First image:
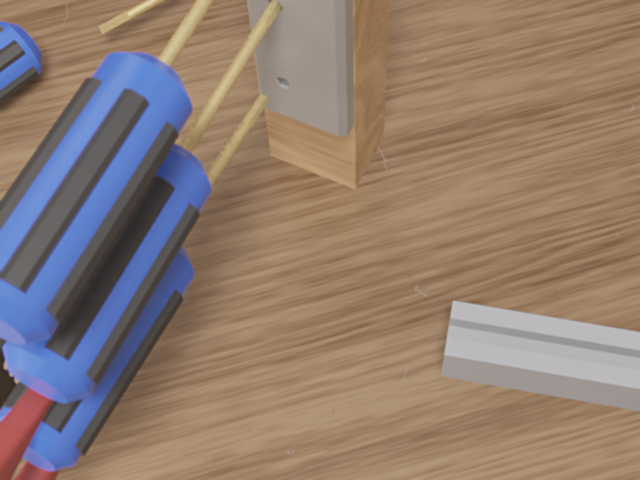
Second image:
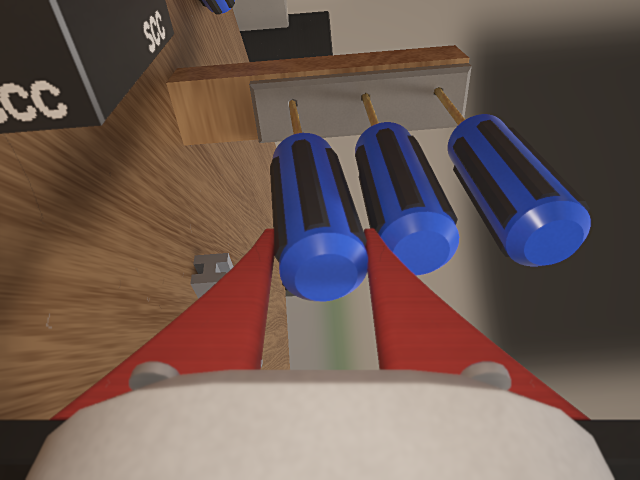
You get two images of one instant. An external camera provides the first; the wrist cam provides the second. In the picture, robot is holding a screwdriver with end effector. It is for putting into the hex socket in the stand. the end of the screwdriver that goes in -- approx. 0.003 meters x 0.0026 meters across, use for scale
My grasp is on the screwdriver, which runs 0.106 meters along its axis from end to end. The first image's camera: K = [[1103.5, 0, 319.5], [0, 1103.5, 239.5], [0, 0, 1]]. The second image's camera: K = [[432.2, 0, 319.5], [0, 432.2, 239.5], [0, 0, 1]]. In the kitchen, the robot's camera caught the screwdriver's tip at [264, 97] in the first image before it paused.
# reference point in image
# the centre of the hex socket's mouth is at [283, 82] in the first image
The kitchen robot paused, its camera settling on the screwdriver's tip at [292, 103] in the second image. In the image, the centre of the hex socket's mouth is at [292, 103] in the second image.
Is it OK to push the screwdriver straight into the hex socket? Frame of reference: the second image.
No. Tilt the screwdriver's tail end 4° to the left, pivoting on its tip. Twist it 4° anticlockwise, as seen from its tail end. Move the screwdriver 2.4 mm away from the viewer. Then guide it straight in.
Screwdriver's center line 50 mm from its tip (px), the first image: [163, 248]
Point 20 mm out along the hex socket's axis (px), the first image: [247, 142]
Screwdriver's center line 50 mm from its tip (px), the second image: [302, 158]
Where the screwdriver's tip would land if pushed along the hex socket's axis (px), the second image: [292, 98]
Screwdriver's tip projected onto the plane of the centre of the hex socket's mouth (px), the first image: [274, 79]

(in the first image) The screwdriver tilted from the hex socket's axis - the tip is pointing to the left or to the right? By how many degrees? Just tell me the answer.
Right, 2°
